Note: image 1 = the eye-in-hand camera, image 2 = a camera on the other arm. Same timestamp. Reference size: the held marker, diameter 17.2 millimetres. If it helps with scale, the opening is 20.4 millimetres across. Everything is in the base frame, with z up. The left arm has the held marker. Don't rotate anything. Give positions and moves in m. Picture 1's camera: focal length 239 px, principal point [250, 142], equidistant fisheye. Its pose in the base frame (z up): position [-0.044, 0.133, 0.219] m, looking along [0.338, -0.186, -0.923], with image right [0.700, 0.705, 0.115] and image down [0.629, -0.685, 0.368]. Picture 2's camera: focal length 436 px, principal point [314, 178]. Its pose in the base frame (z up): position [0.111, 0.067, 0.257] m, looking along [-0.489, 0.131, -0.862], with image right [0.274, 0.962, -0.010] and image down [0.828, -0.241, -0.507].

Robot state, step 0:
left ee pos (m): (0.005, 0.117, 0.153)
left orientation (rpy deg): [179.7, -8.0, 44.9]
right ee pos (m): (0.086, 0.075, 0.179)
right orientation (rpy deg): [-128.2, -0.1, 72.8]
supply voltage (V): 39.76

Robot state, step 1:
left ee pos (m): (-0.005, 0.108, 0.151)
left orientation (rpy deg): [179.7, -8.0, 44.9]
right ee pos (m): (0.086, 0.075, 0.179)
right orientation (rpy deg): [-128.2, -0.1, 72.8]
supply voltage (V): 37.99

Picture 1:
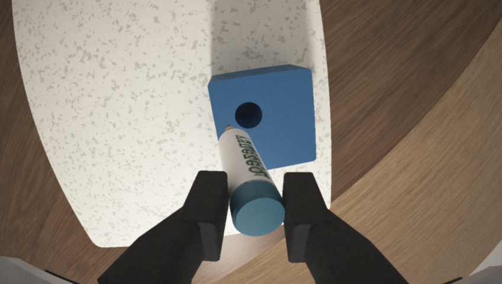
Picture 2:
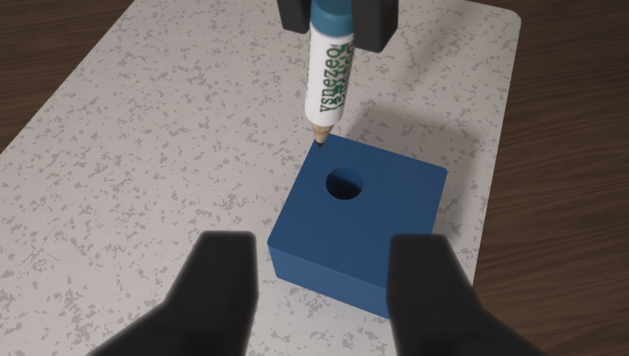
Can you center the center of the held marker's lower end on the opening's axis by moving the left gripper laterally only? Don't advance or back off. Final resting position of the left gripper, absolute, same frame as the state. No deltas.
(0.006, 0.119, 0.151)
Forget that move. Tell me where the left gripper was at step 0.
(0.005, 0.117, 0.153)
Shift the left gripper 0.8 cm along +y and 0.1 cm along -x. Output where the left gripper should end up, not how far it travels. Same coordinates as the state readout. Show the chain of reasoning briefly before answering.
Now at (-0.005, 0.108, 0.151)
Move by (-0.001, 0.008, 0.000)
x: -0.005 - 0.001 = -0.006
y: 0.108 + 0.008 = 0.116
z: 0.151 + 0.000 = 0.151
Final answer: (-0.006, 0.116, 0.151)
